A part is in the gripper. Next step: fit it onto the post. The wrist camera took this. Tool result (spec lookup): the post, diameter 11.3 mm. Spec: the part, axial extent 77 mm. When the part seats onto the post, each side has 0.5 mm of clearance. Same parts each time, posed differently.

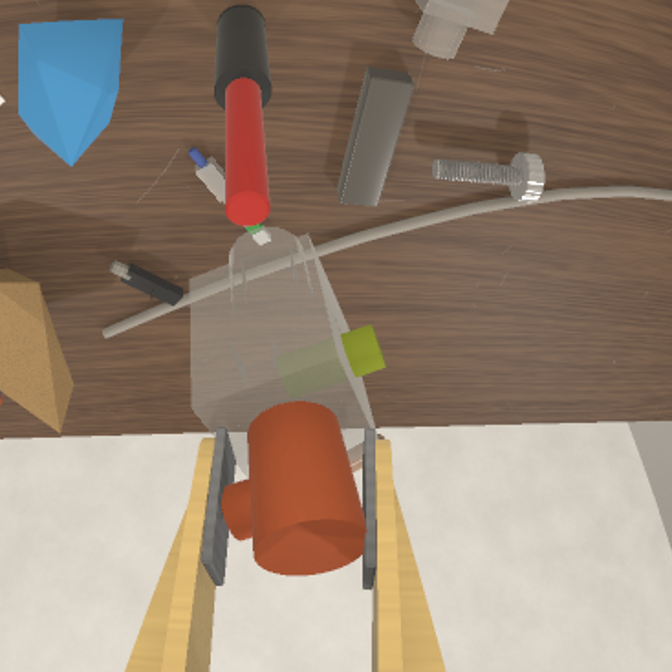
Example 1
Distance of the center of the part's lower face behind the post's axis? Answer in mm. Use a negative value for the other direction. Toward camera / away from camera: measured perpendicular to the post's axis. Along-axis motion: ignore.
+3.9
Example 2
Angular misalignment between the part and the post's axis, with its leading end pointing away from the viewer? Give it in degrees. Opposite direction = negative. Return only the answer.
+7
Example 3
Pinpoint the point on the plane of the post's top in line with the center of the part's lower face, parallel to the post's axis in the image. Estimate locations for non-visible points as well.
x=263, y=221
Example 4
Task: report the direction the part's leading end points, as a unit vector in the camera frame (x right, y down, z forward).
[-0.14, -0.78, 0.60]

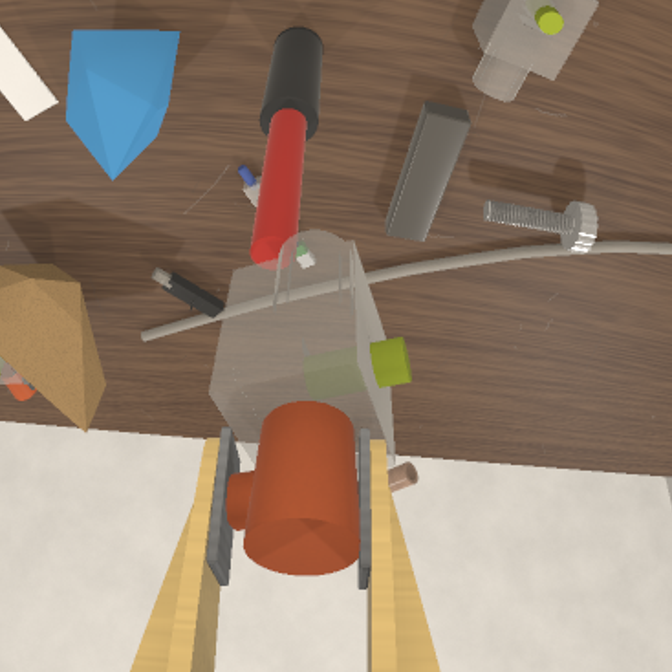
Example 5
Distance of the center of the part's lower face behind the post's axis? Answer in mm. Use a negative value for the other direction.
-1.7
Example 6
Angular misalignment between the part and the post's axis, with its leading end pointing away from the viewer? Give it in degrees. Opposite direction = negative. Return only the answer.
+8
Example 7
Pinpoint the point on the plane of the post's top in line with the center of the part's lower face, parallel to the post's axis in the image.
x=316, y=253
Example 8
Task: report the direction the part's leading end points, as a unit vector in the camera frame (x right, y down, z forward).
[0.03, -0.77, 0.63]

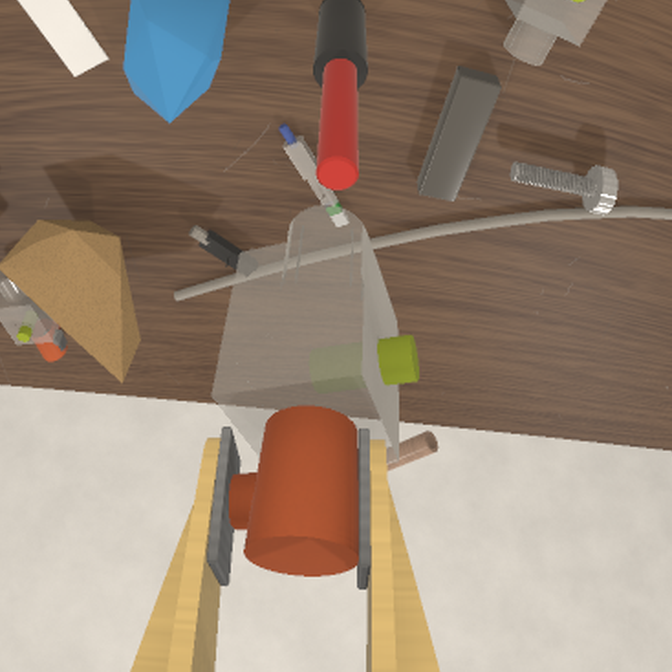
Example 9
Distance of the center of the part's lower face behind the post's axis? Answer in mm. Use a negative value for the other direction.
-2.9
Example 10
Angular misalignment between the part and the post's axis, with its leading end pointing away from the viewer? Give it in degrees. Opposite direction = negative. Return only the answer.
0
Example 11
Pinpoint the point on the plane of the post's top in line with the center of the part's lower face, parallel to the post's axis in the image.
x=330, y=166
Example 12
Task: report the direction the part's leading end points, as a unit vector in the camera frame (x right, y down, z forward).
[0.07, -0.86, 0.51]

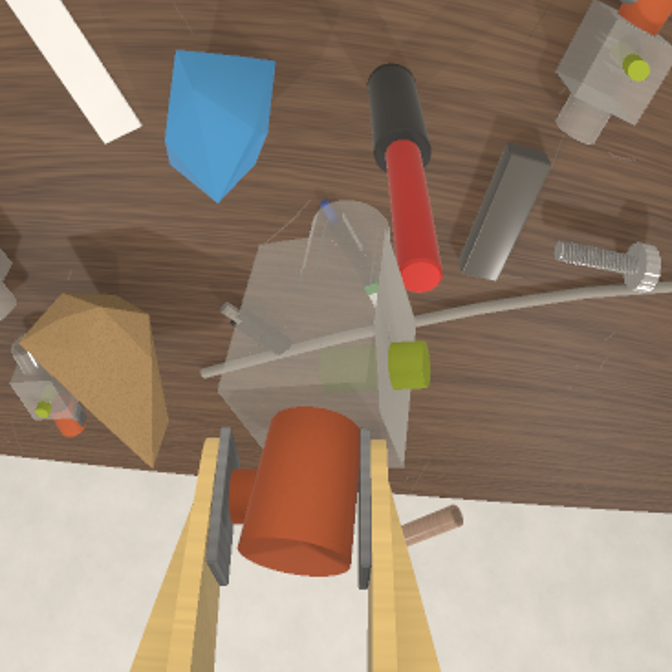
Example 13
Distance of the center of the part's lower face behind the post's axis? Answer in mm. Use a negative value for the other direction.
-17.3
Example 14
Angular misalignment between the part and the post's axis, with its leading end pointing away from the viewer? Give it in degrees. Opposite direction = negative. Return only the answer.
-6
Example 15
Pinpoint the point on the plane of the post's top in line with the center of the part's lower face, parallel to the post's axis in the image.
x=351, y=224
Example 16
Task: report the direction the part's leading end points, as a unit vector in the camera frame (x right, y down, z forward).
[0.15, -0.87, 0.48]

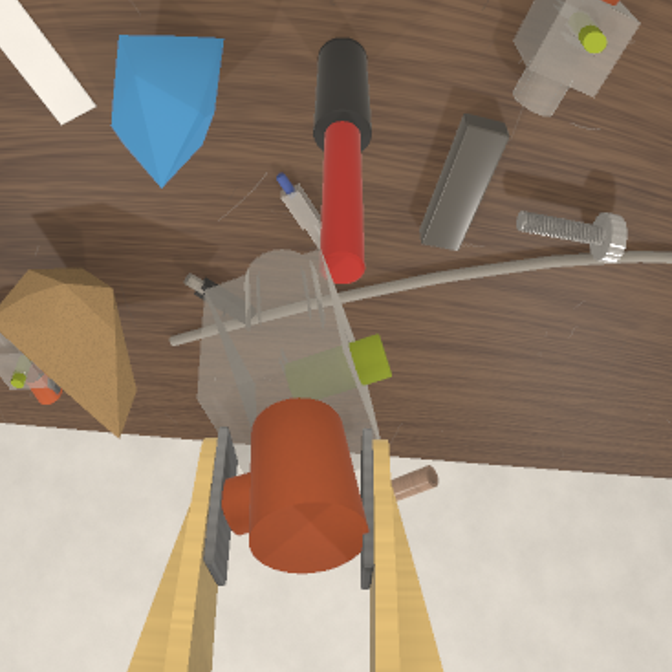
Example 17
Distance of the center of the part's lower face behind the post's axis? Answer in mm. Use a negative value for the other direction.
+1.2
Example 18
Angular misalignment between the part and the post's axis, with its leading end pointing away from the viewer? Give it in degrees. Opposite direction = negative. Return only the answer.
+15
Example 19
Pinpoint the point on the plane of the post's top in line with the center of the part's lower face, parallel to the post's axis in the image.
x=282, y=270
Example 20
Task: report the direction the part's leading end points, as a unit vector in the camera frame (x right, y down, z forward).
[-0.10, -0.70, 0.71]

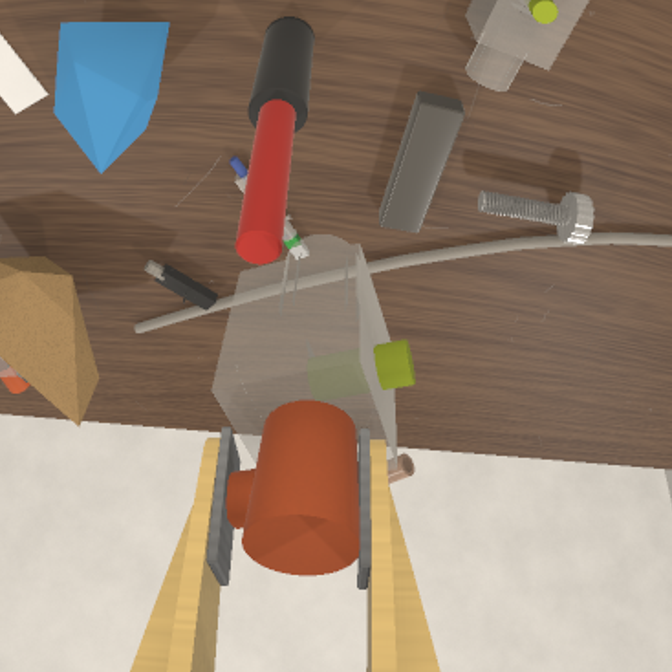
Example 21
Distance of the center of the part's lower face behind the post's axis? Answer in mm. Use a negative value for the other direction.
+1.6
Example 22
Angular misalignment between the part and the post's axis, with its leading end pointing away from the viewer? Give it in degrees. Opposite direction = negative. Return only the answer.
+10
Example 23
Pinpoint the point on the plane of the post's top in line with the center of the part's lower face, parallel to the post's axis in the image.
x=323, y=259
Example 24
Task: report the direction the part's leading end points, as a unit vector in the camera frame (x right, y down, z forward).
[0.05, -0.76, 0.65]

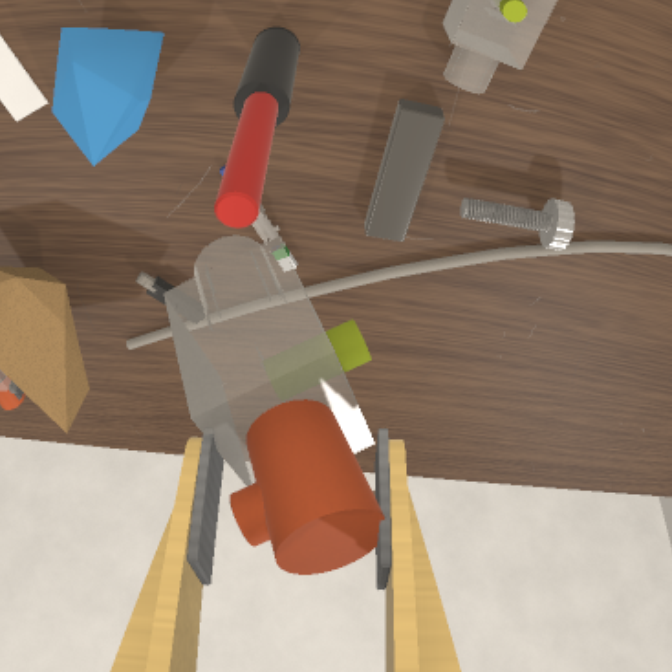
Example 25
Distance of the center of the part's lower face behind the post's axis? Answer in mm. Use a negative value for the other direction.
+4.9
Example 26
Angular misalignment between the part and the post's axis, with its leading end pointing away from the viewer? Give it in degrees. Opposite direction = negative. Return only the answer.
+8
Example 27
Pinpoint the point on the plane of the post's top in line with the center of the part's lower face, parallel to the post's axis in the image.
x=238, y=228
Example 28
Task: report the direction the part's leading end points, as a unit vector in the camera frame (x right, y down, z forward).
[-0.29, -0.74, 0.60]

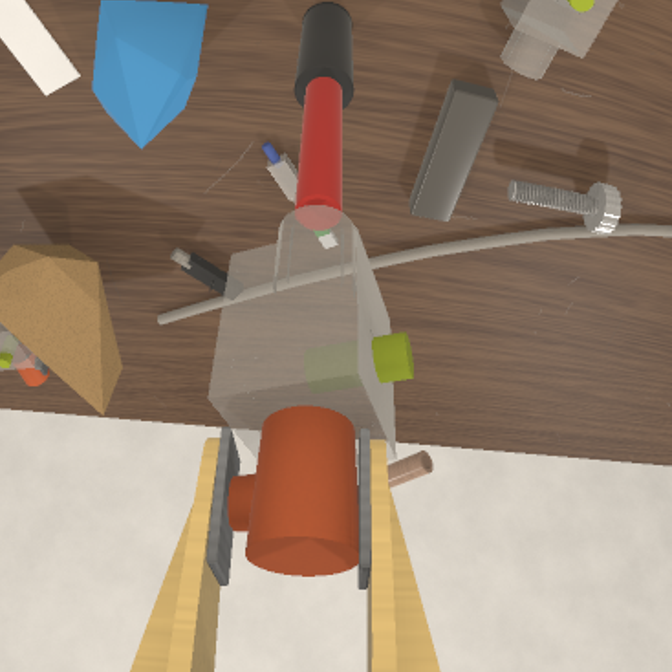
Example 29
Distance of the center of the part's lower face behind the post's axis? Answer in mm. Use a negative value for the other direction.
0.0
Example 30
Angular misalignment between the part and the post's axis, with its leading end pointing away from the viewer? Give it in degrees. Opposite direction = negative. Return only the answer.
0
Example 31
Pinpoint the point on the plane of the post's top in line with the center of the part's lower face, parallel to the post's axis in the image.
x=318, y=214
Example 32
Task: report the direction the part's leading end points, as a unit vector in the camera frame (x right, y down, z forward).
[0.03, -0.86, 0.51]
